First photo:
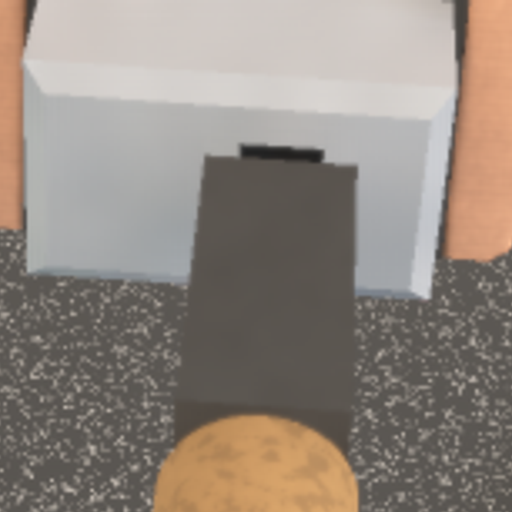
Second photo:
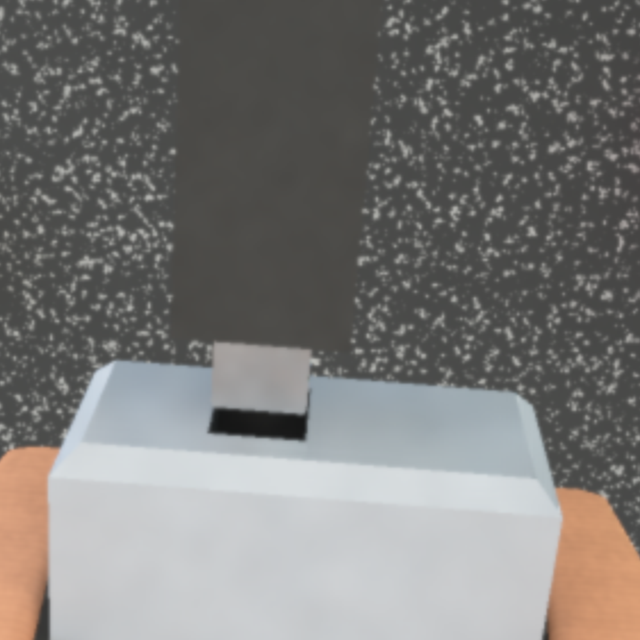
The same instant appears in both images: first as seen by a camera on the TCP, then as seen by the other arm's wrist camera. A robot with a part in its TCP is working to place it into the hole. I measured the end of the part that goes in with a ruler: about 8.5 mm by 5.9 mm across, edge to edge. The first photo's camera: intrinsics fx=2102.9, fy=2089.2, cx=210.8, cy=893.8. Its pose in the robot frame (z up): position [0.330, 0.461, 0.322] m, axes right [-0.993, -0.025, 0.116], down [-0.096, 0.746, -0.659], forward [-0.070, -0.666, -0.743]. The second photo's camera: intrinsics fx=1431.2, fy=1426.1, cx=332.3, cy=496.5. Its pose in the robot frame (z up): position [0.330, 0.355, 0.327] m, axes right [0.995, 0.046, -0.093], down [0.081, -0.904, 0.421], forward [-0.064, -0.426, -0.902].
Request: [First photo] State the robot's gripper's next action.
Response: It's lined up and straight, so guide it straight in.
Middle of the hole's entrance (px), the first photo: (277, 202)
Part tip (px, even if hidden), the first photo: (277, 213)
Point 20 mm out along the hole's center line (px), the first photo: (267, 349)
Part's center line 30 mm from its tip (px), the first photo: (260, 450)
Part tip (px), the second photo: (262, 385)
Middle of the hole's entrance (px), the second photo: (261, 409)
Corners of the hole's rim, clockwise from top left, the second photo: (219, 380), (310, 388), (306, 441), (207, 433)
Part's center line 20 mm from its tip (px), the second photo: (282, 69)
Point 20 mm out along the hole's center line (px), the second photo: (280, 98)
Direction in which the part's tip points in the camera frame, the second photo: [-0.08, 0.89, 0.45]
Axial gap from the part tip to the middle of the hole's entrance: 1.7 mm
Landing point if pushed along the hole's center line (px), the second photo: (261, 409)
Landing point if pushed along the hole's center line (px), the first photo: (277, 202)
